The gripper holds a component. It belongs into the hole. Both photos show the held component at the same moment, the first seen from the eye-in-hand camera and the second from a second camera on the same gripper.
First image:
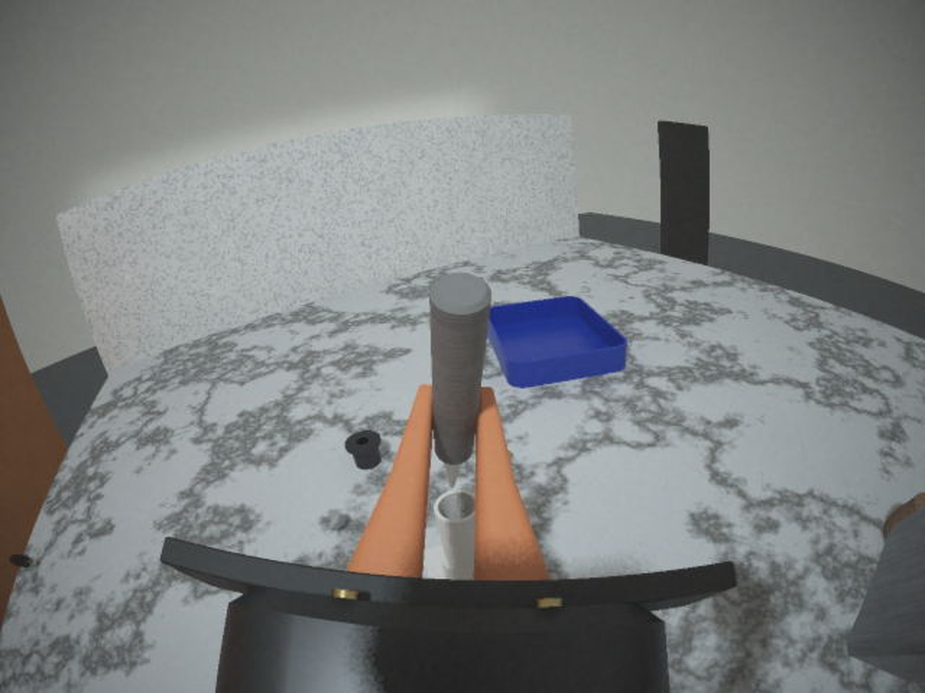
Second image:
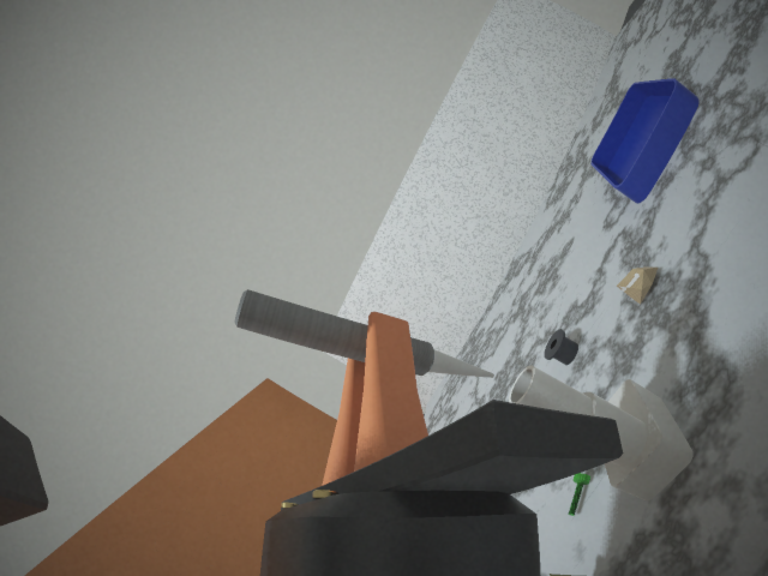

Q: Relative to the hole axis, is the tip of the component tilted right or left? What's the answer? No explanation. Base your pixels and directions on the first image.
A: left
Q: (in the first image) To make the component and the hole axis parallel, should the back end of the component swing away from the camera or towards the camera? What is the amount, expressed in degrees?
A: away, 25°
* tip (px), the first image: (452, 485)
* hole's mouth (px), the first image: (456, 505)
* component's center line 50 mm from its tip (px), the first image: (455, 403)
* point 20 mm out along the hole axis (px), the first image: (449, 463)
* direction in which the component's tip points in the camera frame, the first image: [-0.03, 0.64, 0.77]
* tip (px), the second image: (492, 375)
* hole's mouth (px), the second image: (521, 385)
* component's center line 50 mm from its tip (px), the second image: (358, 341)
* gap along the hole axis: 0.0119 m
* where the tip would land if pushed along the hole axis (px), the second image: (520, 390)
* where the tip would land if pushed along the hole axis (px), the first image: (456, 509)
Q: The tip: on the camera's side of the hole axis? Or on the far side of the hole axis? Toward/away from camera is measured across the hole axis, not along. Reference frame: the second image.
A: camera's side
